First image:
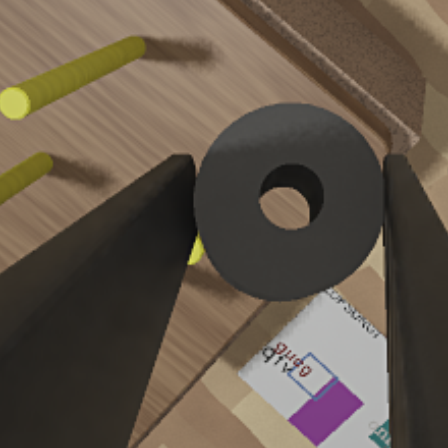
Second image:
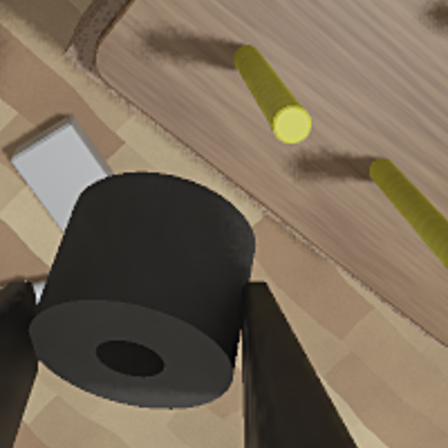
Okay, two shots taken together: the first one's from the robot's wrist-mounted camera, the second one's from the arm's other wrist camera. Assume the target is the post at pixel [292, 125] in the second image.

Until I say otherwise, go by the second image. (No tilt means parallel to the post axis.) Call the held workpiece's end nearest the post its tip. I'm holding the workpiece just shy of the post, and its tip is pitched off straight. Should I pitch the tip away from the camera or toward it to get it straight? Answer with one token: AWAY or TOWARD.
AWAY

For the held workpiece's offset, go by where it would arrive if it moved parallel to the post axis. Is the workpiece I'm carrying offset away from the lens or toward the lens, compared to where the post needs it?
It's offset away from the lens.

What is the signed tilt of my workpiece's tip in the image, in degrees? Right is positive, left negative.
23°

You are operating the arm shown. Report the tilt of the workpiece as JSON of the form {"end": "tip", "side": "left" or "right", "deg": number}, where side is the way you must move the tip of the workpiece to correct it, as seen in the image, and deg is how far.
{"end": "tip", "side": "left", "deg": 23}

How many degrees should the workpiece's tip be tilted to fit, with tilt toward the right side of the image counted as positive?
-23°

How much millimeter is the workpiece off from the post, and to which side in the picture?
24 mm to the left
